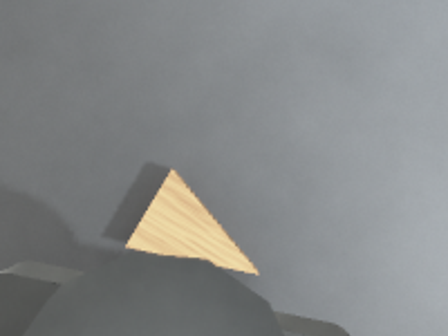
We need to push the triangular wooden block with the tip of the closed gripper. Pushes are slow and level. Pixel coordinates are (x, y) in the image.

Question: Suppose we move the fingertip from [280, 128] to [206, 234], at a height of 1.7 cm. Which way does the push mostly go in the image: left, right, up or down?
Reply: down

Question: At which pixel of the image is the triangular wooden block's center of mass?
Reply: [186, 228]

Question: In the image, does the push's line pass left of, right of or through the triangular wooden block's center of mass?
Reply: Right of it

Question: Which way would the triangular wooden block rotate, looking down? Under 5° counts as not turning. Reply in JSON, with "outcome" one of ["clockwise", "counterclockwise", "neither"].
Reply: {"outcome": "clockwise"}
